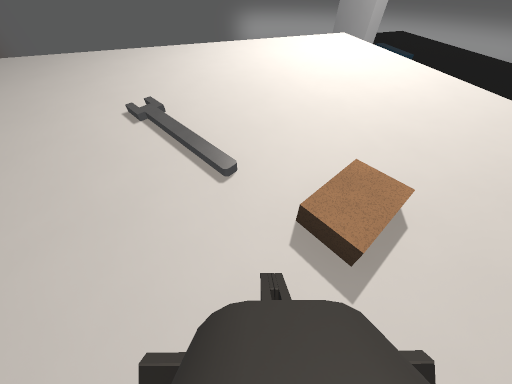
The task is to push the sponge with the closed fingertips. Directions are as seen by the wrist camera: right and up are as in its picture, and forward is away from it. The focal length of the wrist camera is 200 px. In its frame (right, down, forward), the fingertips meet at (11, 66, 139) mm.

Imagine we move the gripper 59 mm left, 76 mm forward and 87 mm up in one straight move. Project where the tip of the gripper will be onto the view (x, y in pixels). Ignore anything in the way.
(210, 172)

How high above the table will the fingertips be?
14 mm

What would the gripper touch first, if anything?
Nothing
